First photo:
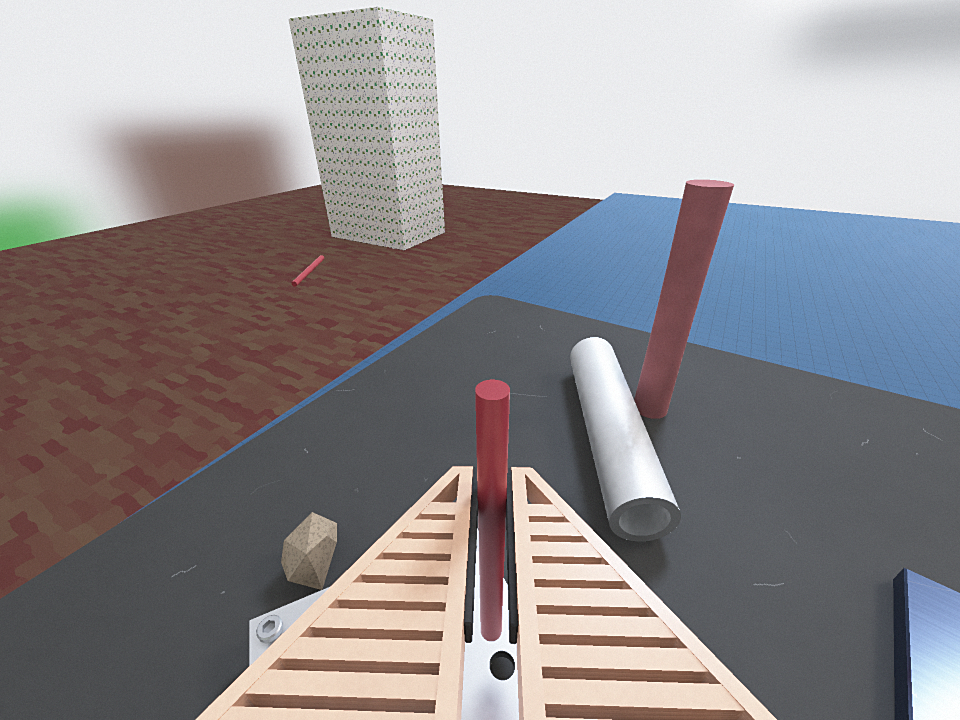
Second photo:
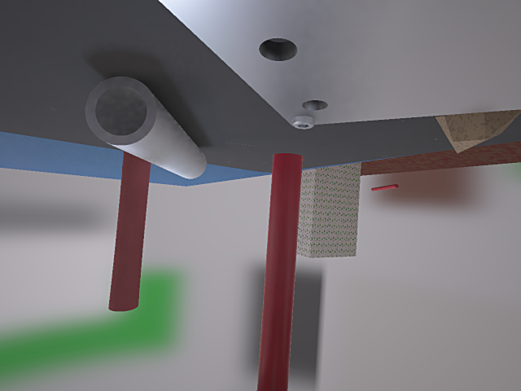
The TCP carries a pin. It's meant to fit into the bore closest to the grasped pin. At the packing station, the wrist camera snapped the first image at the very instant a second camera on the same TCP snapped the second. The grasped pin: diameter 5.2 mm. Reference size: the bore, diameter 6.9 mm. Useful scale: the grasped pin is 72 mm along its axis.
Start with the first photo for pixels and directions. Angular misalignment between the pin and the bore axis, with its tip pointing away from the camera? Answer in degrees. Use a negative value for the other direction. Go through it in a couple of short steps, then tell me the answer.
Tip at (491, 629)
50 mm back along its center line: (492, 489)
If it were straight, that would be at (492, 489)
The difference has a component of 0.3 px away from the camera
At about 4.49 px/mm, that's 0.3 / 4.49 = 0.1 mm
Its tail end leans asin(0.1 / 50) = 0° that way
=> 0
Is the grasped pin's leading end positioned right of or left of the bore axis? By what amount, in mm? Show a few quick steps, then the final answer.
Tip at (491, 629), bore at (502, 665)
Gap along the axis ≈ 19.0 mm
Pushed straight in, it lands at (490, 665)
Its miss has a component of 11.4 px left
Scale that way ≈ 3.76 px/mm
Offset = 11.4 / 3.76 = 3.0 mm
=> Left, 3.0 mm
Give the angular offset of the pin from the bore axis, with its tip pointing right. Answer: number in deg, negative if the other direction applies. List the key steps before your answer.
Tip at (491, 629)
50 mm back along its center line: (492, 489)
If it were straight, that would be at (492, 489)
The difference has a component of 0.3 px left
At about 5.63 px/mm, that's 0.3 / 5.63 = 0.1 mm
Its tail end leans asin(0.1 / 50) = 0° that way
=> 0
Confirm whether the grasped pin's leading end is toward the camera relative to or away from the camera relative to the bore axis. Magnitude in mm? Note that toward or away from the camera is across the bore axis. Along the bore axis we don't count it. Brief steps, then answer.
The first photo: tip at (491, 629), bore at (502, 665)
The second photo: tip at (287, 156), bore at (278, 50)
Let g be the gap along the axis, d the offset away from the first photo's camera, and s the offset to the right in the first photo
s ≈ -3.0 mm
In the first photo it looks 6.7 mm out along the axis: 0.37 g + 0.93 d + 0.03 s = 6.7
In the second photo it looks 16.2 mm out along the axis: 0.85 g + 0.52 d - 0.04 s = 16.2
Solving: g = 19.1 mm, d = -0.3 mm
=> Toward, 0.3 mm
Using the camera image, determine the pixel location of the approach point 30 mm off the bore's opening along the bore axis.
(504, 605)
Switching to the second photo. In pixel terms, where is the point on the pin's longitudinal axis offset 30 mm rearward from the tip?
(276, 329)
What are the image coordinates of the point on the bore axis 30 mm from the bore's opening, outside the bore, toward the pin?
(266, 217)
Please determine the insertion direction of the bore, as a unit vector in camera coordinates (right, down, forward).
[0.07, -1.00, 0.04]
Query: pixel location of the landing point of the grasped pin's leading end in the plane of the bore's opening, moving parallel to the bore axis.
(295, 51)
